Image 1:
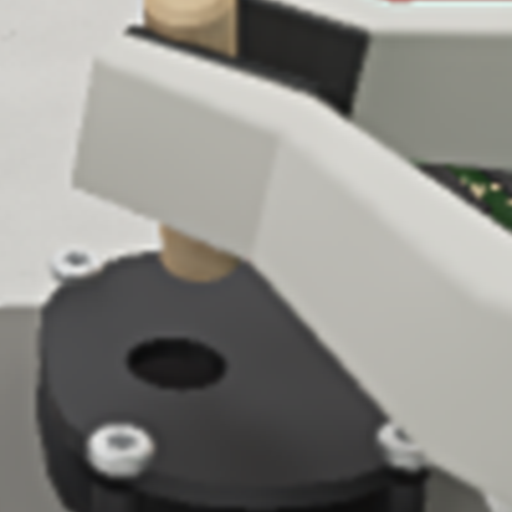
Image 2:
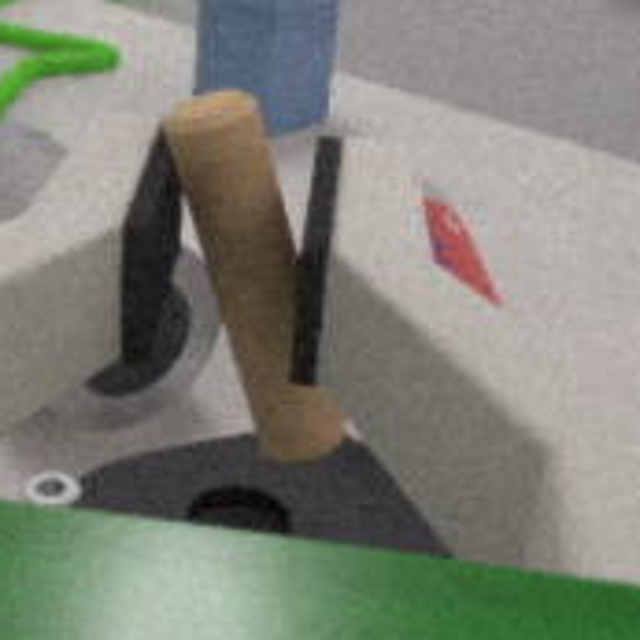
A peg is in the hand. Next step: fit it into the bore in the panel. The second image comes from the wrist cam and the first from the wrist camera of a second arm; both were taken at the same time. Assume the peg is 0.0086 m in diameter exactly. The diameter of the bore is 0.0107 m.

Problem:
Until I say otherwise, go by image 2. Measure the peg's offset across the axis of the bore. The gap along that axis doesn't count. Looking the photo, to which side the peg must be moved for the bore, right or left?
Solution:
Left
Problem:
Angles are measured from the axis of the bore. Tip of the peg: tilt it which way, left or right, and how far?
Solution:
19° to the left
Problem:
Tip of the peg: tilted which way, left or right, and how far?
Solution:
19° to the right
